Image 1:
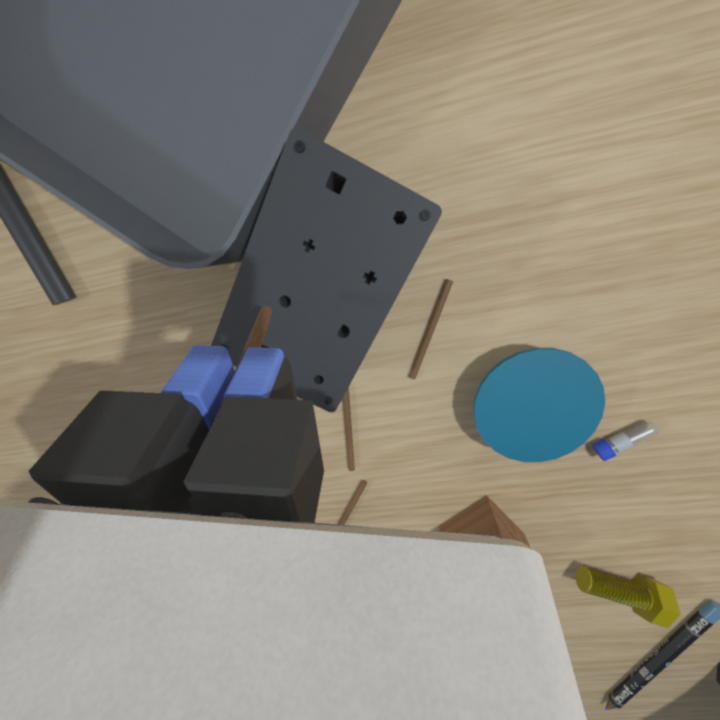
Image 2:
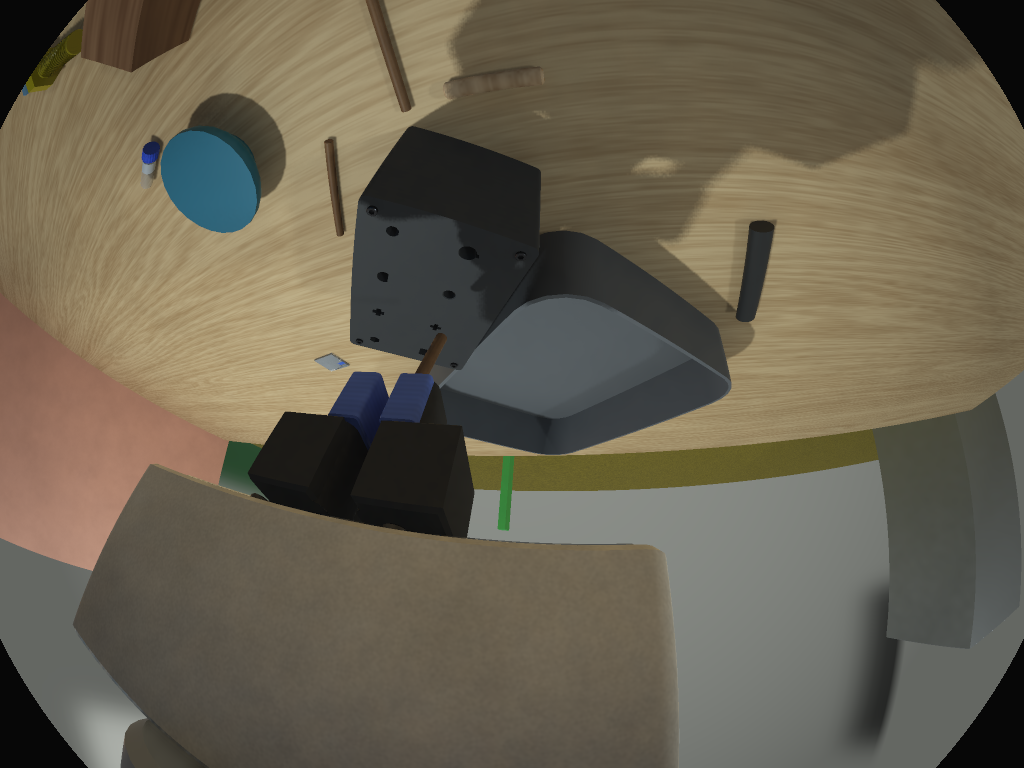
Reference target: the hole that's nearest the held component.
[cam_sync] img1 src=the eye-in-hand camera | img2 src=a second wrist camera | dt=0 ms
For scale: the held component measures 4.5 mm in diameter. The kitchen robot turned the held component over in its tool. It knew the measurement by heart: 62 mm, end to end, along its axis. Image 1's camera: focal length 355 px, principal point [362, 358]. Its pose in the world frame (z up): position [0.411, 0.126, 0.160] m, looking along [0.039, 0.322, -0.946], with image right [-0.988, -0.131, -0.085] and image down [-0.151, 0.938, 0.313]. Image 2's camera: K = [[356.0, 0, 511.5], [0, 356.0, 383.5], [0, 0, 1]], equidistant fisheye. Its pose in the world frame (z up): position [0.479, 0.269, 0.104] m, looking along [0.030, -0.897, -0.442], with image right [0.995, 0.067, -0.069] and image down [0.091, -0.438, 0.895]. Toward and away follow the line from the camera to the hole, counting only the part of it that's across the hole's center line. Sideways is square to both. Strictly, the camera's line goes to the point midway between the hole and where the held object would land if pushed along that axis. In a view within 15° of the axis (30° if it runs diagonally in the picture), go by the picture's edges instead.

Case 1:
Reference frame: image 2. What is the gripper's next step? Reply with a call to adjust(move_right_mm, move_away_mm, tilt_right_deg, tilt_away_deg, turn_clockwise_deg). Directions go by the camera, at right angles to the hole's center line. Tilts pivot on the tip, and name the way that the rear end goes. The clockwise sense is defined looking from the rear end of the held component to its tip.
adjust(-0.7, 0.4, 12, 16, 0)
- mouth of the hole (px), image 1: [284, 301]
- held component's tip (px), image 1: [266, 311]
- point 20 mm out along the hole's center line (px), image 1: [269, 310]
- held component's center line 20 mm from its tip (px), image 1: [254, 341]
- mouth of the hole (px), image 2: [449, 295]
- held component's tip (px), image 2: [441, 337]
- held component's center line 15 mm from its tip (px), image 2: [427, 363]
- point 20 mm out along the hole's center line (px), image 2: [440, 335]
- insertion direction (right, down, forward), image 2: [0.07, -0.89, 0.44]
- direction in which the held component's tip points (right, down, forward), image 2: [0.19, -0.69, 0.70]
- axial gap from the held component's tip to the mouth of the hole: 21.1 mm
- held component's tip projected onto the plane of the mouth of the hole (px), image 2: [450, 294]
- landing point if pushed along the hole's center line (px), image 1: [283, 302]
